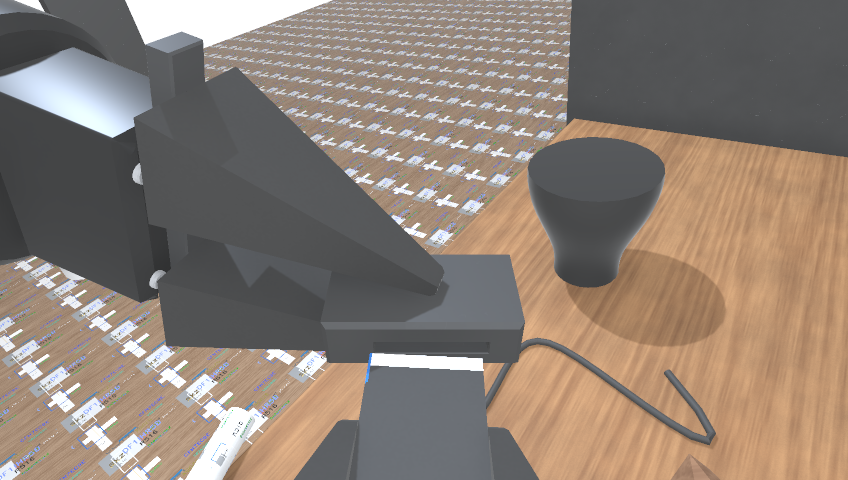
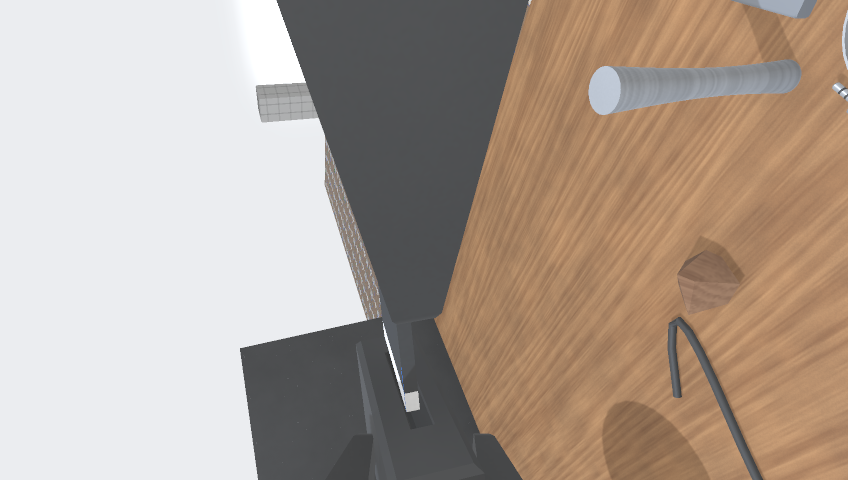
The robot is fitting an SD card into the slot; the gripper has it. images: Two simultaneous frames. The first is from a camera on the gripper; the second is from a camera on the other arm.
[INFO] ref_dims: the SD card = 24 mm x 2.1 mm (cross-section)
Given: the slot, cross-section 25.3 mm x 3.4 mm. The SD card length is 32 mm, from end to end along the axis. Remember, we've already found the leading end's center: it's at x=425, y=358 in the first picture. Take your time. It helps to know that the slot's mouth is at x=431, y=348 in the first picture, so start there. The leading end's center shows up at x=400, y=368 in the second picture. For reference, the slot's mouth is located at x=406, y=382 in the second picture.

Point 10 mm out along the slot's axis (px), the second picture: x=401, y=332
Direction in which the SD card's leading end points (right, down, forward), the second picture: [0.08, 0.94, 0.33]
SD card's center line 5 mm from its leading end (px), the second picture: x=397, y=344
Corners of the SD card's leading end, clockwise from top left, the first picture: x=370, y=352, x=482, y=357, x=481, y=364, x=370, y=359
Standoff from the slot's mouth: 3.8 mm
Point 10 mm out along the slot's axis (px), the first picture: x=432, y=385
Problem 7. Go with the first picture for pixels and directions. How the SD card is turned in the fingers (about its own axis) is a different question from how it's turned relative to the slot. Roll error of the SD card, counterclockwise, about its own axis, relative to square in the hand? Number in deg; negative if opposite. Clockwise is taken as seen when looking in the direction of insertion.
0
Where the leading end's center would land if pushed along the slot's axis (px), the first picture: x=425, y=345
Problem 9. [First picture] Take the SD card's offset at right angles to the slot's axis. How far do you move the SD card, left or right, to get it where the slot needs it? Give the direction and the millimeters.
1.2 mm right
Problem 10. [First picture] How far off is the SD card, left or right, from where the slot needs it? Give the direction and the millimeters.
1.2 mm left
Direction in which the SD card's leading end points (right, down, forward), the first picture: [0.04, -0.57, 0.82]
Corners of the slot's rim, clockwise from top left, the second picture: x=385, y=351, x=401, y=348, x=433, y=423, x=411, y=428
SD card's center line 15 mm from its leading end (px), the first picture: x=423, y=419
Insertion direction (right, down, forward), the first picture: [0.00, -0.59, 0.81]
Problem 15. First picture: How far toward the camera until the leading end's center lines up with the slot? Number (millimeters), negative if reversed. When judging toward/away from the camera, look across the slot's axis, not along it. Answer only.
-1.0
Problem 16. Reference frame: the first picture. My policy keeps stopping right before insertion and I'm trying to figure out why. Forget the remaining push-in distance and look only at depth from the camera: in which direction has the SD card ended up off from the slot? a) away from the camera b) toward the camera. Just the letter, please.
b
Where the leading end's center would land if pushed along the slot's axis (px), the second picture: x=401, y=387
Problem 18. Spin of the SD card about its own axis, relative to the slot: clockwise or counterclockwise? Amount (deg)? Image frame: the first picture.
1° clockwise
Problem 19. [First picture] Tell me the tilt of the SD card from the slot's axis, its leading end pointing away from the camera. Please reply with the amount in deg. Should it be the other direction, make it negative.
1
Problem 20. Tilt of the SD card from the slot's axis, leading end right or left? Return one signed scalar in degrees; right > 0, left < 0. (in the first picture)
2
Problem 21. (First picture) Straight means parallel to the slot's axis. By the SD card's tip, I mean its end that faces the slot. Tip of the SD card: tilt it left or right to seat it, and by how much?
Left by 2°
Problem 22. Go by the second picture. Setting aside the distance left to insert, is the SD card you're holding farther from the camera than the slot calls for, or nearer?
Nearer
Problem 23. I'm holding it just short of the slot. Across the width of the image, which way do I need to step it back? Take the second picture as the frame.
To the right.
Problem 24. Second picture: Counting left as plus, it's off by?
0.8 mm
